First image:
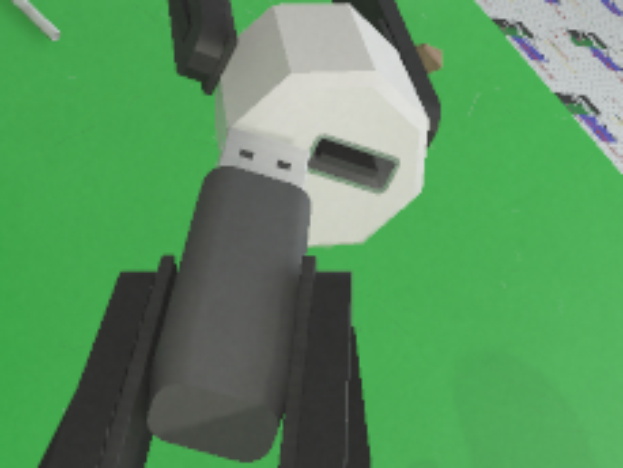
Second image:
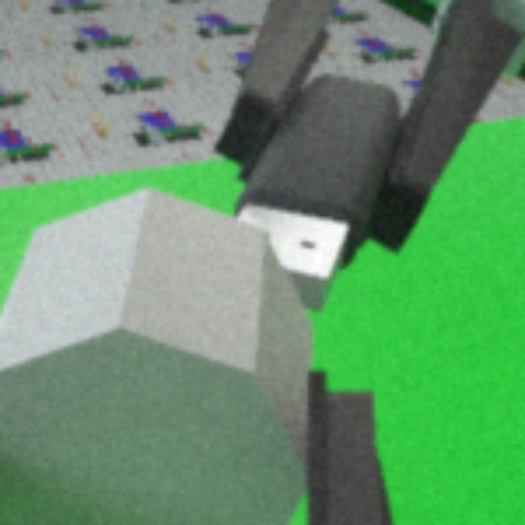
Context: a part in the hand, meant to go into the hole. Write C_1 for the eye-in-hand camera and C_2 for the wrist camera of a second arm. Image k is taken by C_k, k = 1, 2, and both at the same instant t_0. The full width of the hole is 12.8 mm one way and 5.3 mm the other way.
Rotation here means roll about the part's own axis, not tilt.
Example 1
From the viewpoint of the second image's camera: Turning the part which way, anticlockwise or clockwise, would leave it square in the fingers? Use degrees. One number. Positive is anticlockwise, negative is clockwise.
-19.1
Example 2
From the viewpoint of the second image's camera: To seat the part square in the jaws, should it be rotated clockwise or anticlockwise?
Clockwise
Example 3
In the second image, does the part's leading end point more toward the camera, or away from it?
Toward
